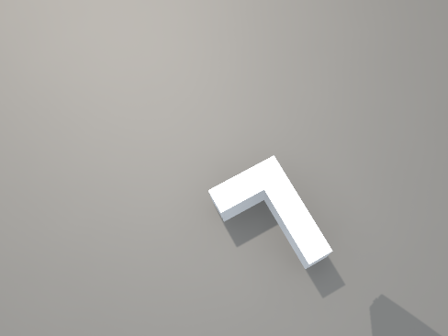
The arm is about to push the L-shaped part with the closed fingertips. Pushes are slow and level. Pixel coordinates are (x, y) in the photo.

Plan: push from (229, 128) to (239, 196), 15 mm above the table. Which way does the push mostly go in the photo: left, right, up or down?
down

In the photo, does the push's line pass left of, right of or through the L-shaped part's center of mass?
Left of it

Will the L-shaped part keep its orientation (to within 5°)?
No.
